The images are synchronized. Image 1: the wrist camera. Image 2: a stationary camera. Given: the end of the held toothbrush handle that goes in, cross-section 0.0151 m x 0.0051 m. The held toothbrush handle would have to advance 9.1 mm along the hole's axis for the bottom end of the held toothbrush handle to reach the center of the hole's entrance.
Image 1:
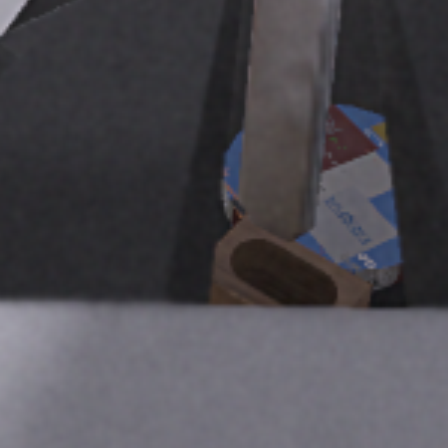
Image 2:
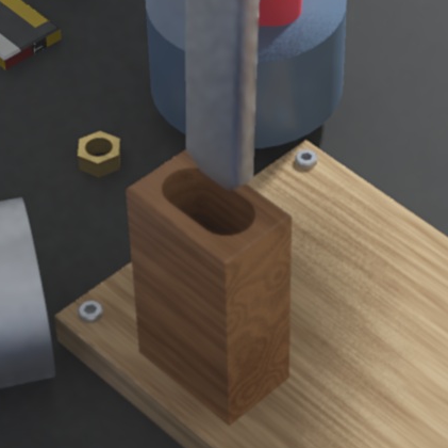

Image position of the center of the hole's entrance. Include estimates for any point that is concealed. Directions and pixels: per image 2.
(208, 201)

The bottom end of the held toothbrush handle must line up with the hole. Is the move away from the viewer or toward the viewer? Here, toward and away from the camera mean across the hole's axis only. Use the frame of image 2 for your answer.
away

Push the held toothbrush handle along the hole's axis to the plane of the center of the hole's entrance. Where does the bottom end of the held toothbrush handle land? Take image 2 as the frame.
(220, 210)

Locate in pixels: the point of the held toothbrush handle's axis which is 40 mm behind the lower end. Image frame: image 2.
(221, 11)

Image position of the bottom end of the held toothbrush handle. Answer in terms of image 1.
(273, 227)

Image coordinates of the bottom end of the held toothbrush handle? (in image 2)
(219, 175)

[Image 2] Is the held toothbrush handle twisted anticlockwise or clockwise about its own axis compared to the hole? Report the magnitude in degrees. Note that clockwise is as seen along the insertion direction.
anticlockwise, 1 degree

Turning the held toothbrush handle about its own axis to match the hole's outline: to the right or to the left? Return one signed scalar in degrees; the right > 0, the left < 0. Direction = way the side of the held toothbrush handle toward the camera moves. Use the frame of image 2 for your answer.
-1

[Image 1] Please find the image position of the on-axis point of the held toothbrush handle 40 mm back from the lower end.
(293, 33)

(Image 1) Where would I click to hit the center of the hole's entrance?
(283, 275)

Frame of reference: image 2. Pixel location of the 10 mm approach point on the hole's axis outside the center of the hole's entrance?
(207, 163)

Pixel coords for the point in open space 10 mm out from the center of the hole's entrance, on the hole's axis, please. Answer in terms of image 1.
(290, 232)

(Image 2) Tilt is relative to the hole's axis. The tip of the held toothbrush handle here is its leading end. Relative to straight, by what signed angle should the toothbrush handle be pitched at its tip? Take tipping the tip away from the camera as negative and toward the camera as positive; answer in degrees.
+2°

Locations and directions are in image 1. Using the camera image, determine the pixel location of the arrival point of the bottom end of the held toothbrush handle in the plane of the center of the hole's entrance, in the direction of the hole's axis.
(268, 266)

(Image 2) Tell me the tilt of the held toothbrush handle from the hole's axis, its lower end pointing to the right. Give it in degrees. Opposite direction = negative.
-2

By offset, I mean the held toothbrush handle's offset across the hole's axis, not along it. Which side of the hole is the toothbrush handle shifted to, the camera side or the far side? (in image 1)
The far side, 1.4 mm.

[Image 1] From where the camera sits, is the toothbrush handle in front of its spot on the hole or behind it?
behind

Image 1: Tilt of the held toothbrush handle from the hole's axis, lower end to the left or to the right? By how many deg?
right, 2 degrees

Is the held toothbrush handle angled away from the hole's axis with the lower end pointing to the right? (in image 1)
yes
